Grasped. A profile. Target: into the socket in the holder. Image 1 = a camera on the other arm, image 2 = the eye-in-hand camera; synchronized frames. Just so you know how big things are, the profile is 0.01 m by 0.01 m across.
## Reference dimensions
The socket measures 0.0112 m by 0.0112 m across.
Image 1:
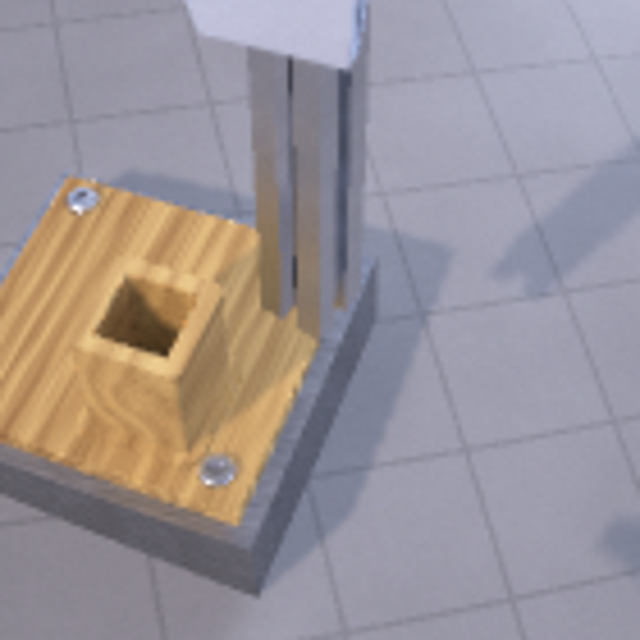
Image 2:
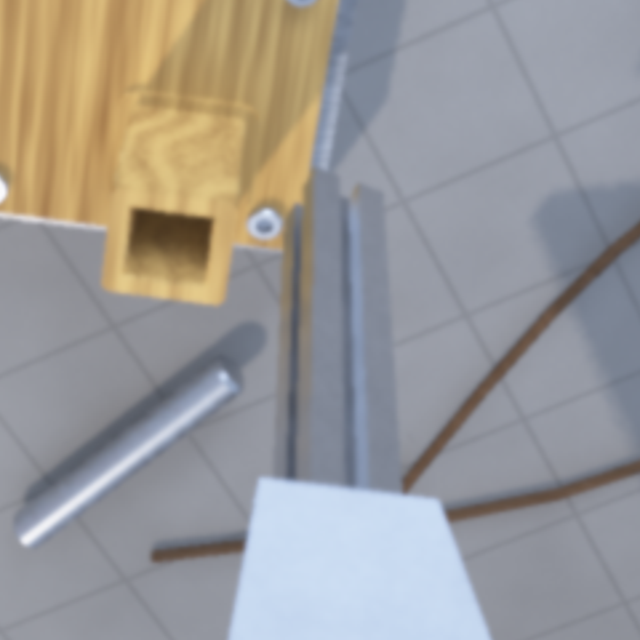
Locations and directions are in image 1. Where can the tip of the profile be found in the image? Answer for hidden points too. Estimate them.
[310, 300]
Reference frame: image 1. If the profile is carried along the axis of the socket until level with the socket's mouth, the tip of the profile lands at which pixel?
[310, 301]
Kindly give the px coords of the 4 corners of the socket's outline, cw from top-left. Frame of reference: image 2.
[131, 208], [214, 219], [205, 286], [123, 275]
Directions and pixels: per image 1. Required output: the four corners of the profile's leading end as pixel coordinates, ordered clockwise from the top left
[302, 261], [360, 293], [318, 341], [261, 307]
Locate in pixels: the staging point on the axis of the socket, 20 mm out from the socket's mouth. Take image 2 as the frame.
[152, 349]
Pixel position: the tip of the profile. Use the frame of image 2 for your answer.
[333, 207]
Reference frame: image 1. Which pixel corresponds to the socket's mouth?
[146, 314]
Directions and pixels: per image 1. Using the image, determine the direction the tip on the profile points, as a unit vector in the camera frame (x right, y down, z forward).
[0.08, 0.63, 0.78]
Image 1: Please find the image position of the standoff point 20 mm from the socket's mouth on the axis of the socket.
[131, 225]
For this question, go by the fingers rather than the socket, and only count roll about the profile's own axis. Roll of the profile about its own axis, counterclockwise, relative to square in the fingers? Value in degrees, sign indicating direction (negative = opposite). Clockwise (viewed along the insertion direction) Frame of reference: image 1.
-16
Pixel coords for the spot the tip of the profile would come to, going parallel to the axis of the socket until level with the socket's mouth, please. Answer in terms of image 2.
[333, 206]
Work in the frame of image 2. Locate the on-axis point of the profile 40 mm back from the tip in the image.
[335, 430]
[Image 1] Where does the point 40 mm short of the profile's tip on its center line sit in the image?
[309, 103]
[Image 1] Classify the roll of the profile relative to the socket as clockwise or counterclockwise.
Clockwise
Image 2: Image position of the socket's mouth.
[168, 248]
